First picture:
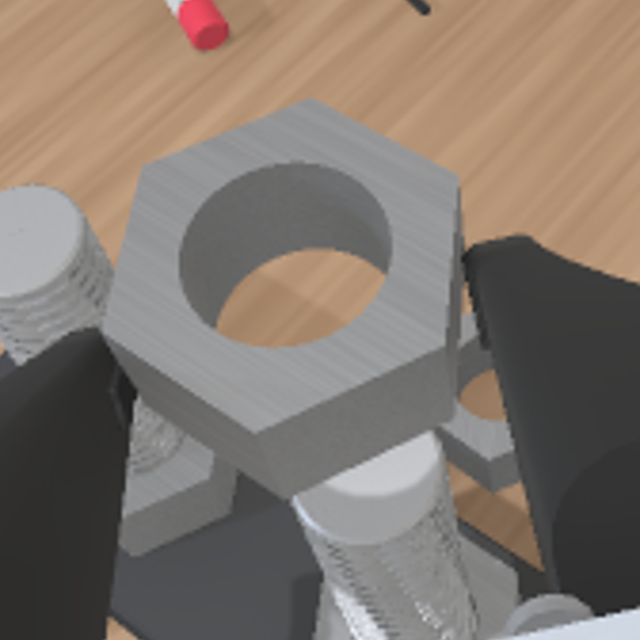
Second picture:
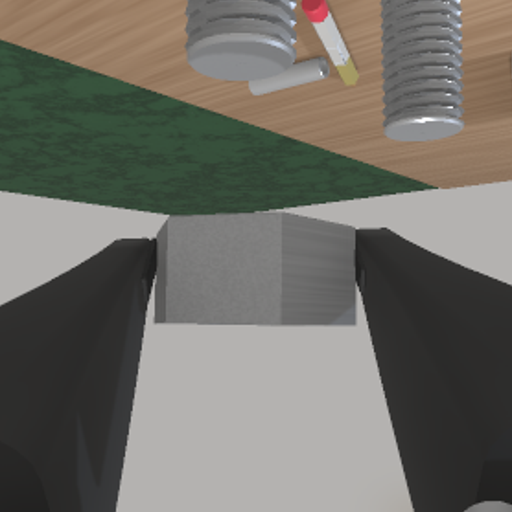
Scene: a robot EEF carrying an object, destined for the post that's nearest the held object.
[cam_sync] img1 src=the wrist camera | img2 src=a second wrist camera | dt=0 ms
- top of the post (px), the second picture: [241, 62]
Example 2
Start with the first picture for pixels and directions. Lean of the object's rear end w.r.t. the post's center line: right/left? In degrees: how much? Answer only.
0.7° right
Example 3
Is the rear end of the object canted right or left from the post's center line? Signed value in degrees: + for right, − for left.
0.7
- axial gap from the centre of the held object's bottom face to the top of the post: 30 mm
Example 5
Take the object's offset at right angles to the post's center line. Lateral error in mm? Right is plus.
-1 mm
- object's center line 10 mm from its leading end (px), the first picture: [296, 286]
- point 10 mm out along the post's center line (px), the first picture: [354, 432]
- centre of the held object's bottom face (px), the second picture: [251, 229]
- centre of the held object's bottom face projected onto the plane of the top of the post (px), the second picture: [250, 68]
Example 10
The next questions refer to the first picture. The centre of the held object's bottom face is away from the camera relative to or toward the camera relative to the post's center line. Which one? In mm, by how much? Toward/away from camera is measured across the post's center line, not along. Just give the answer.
3 mm away
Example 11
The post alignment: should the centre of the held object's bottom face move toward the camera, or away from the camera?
toward
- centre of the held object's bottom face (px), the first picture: [310, 332]
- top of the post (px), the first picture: [365, 467]
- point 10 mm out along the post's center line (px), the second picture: [241, 118]
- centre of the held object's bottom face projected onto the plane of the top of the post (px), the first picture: [348, 447]
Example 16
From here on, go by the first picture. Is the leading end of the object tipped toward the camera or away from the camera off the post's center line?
away
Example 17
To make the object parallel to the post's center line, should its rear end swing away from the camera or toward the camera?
away
